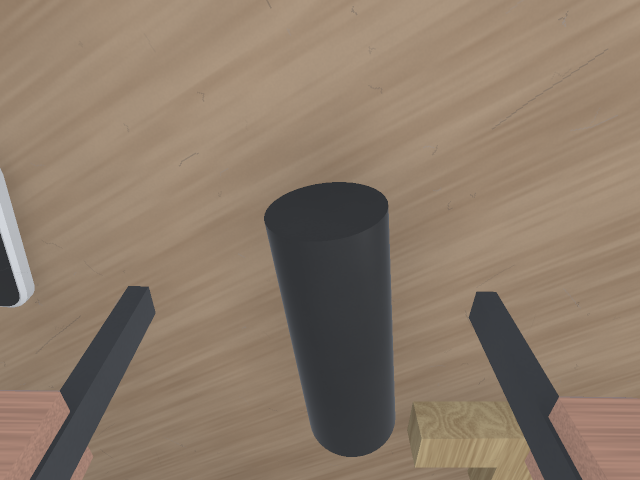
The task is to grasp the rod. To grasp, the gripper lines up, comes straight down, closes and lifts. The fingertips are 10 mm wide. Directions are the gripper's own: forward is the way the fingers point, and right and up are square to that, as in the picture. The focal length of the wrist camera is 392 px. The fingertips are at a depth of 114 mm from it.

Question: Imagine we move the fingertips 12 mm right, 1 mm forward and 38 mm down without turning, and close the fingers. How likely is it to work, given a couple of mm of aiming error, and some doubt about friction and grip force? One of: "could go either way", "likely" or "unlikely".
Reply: unlikely

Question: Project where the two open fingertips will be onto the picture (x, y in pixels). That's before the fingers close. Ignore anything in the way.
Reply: [213, 381] and [480, 384]

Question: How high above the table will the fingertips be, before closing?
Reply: 45 mm
